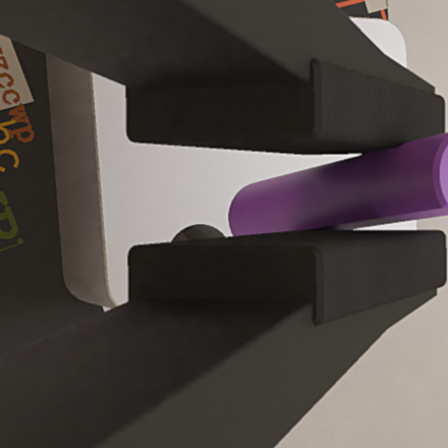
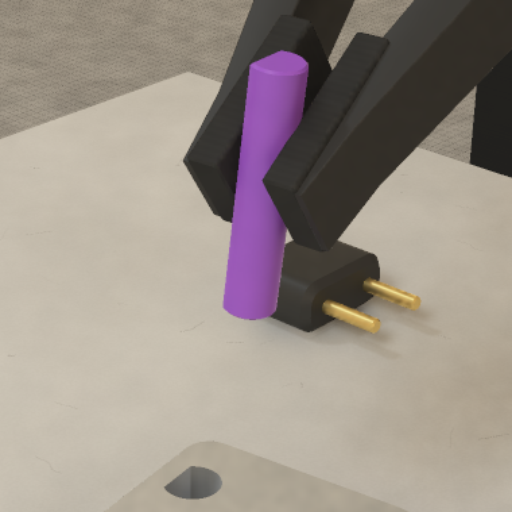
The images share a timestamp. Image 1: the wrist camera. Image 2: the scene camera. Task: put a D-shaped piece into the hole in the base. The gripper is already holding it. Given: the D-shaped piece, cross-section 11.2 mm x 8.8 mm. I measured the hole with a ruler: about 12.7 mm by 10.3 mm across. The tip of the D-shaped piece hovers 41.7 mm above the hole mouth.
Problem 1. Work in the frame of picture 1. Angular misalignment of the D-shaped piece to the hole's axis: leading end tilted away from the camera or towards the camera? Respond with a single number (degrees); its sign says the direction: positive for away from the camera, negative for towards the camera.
1
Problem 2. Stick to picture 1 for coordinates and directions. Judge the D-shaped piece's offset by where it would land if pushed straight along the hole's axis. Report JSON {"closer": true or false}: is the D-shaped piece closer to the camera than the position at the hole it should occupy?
{"closer": true}
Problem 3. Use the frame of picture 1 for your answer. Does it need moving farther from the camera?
Yes.
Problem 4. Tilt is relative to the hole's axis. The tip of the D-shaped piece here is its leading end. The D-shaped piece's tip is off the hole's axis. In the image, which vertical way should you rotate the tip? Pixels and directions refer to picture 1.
Up
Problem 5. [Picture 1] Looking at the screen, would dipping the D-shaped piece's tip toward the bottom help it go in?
No
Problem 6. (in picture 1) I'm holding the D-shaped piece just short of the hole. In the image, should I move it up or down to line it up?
down
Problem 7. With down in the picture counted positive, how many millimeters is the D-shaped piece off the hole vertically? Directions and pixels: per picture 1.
-7 mm
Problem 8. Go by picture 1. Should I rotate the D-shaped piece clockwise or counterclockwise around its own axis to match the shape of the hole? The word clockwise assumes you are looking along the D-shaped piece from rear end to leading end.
Counterclockwise
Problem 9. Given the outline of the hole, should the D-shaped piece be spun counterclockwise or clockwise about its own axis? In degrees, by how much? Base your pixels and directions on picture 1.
Counterclockwise, 4°
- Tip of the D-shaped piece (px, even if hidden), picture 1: (262, 218)
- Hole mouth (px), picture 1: (199, 257)
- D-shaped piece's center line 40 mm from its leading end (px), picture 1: (411, 190)
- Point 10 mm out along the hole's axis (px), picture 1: (222, 260)
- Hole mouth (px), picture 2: (192, 482)
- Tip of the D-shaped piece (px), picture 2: (248, 306)
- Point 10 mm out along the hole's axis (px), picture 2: (192, 442)
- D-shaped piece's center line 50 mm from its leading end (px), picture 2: (277, 74)
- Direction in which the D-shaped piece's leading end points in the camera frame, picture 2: [-0.07, 0.83, 0.55]
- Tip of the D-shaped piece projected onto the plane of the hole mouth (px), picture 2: (245, 480)
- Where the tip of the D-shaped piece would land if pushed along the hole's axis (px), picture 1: (158, 214)
